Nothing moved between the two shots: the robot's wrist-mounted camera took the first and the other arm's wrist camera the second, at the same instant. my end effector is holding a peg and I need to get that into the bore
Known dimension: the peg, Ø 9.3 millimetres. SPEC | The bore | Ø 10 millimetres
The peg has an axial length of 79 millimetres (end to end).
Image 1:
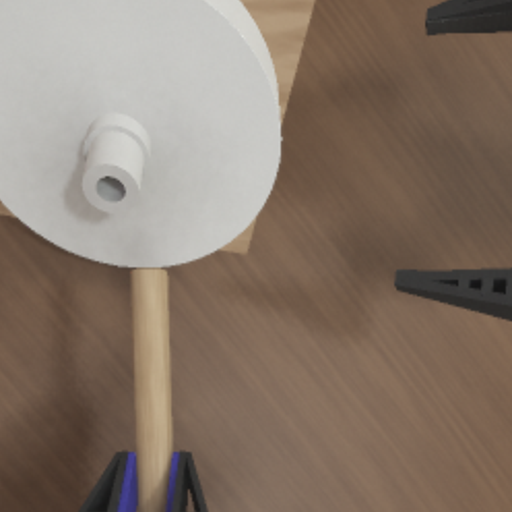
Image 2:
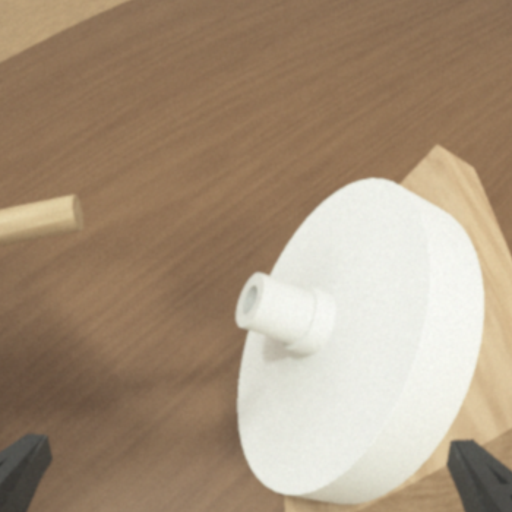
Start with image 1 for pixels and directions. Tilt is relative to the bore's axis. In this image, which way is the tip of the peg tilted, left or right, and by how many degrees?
Left, 10.2 degrees
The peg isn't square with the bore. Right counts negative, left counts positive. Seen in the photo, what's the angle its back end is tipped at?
-10.2°
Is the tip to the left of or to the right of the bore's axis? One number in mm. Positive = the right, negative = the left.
+14.2
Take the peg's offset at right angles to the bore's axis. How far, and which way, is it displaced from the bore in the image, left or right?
14.2 mm right
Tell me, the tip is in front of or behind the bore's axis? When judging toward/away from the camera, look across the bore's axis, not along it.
In front
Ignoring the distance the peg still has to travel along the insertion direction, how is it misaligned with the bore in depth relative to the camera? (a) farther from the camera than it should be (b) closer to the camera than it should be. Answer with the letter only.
b
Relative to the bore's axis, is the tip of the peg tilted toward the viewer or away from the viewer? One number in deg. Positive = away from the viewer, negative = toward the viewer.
-33.4
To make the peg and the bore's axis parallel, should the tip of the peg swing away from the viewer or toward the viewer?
Away
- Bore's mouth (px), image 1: (110, 189)
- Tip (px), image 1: (149, 272)
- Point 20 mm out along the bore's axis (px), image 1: (103, 228)
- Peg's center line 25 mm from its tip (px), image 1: (152, 371)
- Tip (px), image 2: (78, 212)
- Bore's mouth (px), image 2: (249, 299)
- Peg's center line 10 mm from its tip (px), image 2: (41, 220)
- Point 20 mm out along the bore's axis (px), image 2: (194, 279)
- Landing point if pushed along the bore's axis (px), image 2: (291, 294)
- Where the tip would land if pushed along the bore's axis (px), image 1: (165, 130)
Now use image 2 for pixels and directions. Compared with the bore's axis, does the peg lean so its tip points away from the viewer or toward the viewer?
Toward
